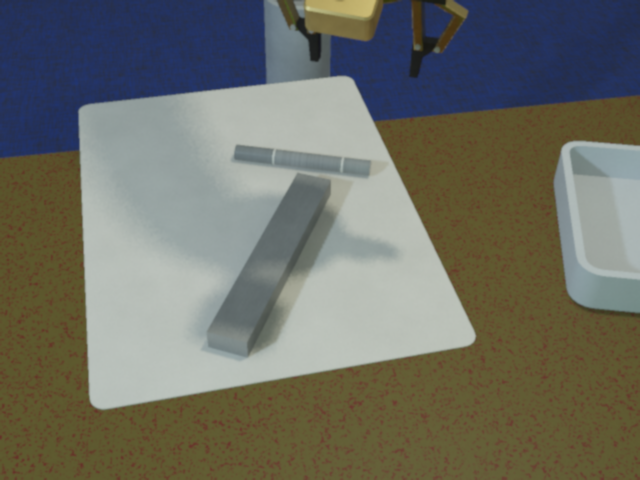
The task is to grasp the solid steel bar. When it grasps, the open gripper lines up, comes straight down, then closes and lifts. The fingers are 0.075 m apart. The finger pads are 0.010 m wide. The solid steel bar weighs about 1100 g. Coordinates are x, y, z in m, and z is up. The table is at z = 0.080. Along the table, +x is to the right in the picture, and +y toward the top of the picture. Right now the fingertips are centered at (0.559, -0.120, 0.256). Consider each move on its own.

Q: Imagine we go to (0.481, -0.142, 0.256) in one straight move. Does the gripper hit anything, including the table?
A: No

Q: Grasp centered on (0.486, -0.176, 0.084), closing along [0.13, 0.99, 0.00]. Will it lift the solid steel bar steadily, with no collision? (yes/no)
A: no

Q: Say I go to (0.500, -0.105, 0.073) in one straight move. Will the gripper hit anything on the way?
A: Yes
